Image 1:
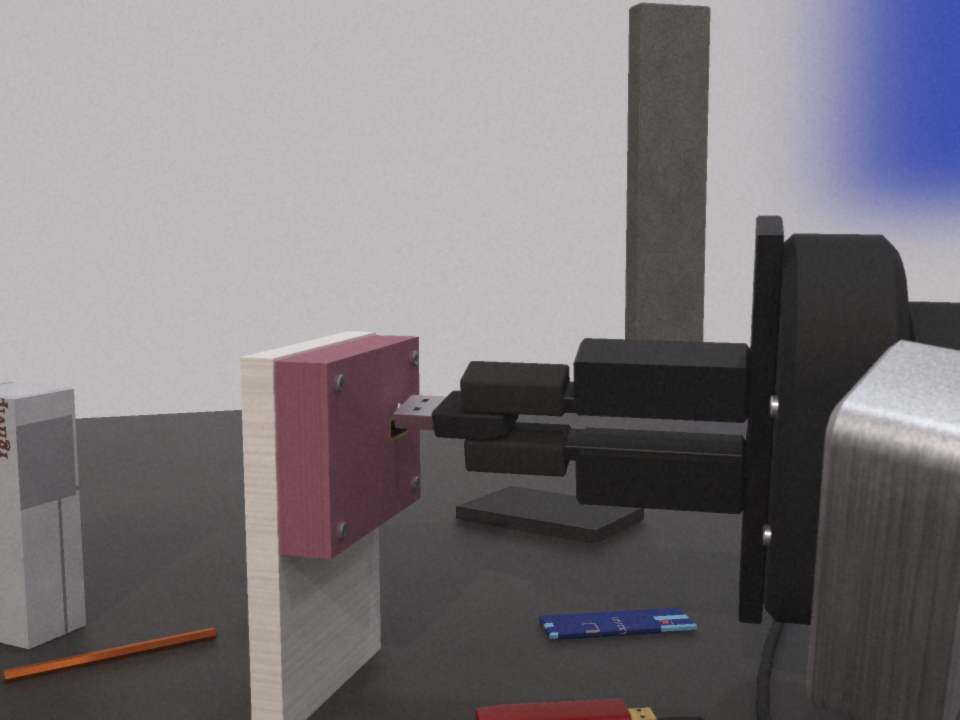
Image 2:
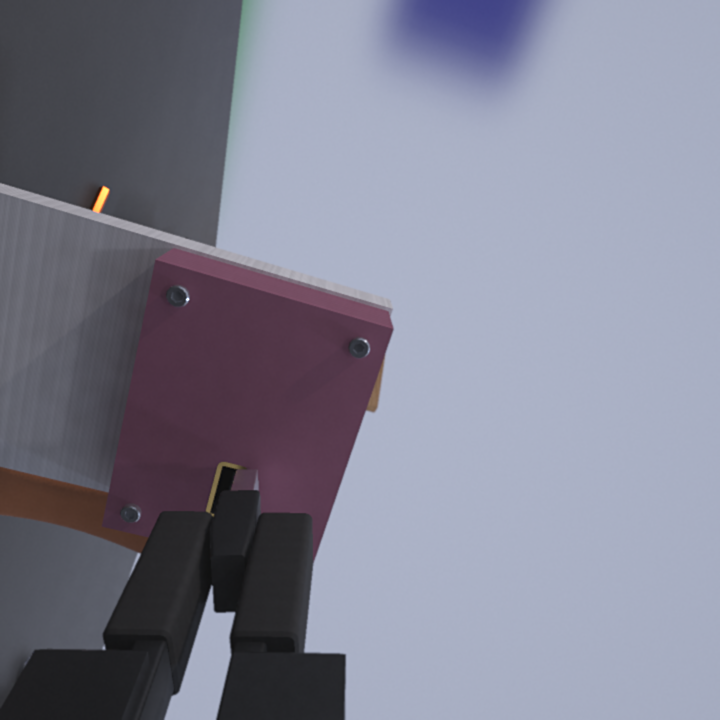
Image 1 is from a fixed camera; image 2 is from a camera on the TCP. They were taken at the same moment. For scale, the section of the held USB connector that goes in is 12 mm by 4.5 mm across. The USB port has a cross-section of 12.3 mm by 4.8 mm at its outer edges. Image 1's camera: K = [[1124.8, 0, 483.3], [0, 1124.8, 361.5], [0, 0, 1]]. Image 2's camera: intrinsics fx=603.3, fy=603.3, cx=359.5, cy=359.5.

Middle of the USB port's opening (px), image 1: (399, 425)
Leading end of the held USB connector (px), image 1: (403, 411)
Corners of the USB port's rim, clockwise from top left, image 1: (390, 421), (407, 413), (407, 430), (391, 438)
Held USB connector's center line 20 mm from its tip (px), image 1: (471, 414)
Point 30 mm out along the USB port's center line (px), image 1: (504, 431)
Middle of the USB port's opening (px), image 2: (227, 492)
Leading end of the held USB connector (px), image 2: (248, 495)
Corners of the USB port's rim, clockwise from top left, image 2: (222, 465), (244, 470), (231, 518), (209, 513)
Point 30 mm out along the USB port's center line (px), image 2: (196, 589)
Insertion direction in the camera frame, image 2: [-0.03, -0.34, 0.94]
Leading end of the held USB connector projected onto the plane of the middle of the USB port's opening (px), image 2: (249, 490)
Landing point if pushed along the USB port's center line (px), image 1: (396, 410)

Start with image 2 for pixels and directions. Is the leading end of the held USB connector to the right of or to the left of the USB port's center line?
Right

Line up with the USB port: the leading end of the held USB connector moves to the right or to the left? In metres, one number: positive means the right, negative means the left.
-0.0045

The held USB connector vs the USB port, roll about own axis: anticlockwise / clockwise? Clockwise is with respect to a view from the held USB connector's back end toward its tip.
Anticlockwise

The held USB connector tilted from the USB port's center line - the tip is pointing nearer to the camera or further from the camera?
Further

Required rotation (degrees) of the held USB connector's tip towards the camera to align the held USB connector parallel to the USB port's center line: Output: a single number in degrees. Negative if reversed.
6

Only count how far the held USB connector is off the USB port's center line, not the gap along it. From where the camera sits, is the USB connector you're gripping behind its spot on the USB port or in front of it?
In front

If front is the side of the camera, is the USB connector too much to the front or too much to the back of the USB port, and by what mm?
Too much to the front, 1.9 mm.
